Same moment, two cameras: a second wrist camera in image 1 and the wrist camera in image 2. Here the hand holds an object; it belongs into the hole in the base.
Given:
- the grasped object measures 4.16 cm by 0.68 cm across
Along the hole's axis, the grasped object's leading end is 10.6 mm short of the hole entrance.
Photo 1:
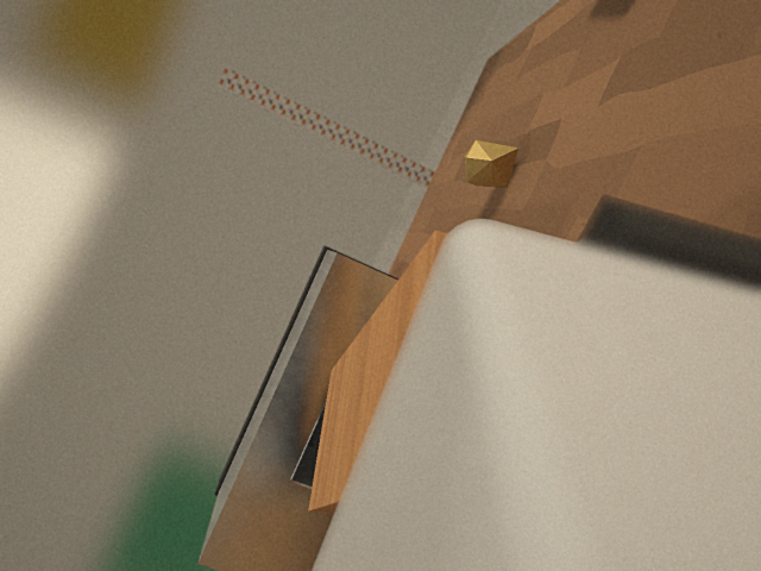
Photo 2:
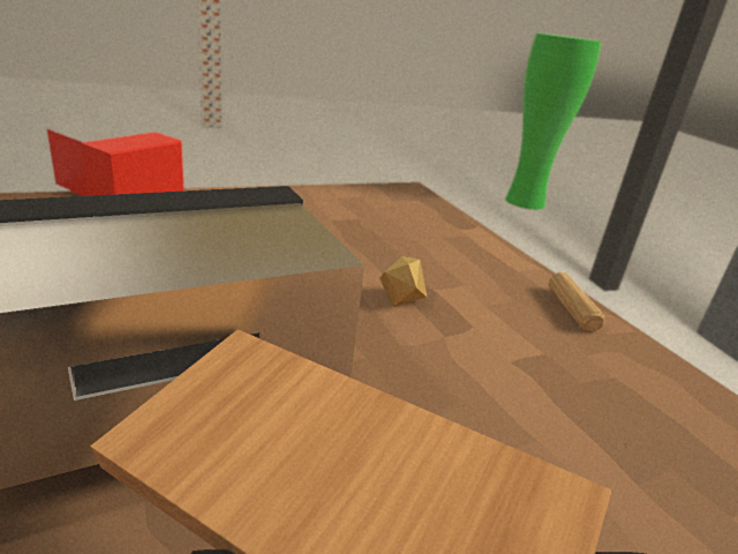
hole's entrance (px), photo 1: (331, 423)
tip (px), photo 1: (331, 438)
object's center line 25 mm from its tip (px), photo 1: (350, 422)
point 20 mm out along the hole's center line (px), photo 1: (336, 446)
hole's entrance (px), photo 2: (173, 364)
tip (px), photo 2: (176, 391)
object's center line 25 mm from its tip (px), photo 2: (258, 435)
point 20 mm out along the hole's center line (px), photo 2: (190, 417)
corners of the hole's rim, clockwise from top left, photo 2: (70, 368), (260, 333), (259, 360), (76, 398)
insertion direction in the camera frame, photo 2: [-0.46, -0.45, 0.76]
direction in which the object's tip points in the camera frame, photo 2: [-0.85, -0.27, 0.46]
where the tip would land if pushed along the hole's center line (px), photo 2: (167, 364)
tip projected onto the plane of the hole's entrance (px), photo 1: (328, 426)
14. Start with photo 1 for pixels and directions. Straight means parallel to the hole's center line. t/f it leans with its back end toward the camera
true
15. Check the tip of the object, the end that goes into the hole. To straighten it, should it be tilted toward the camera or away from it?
Toward the camera
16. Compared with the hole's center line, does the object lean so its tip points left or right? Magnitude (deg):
14° left
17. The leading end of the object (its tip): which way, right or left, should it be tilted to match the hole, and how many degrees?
Right, 14°
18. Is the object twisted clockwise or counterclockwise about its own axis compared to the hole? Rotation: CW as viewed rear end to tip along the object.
counterclockwise
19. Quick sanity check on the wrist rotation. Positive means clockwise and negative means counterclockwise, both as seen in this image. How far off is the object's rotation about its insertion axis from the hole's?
-11°
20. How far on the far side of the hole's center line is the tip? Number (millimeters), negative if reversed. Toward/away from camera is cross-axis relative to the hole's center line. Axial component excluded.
+0.9
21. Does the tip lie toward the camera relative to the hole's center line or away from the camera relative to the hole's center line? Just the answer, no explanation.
away
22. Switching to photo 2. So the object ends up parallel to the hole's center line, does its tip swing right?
yes
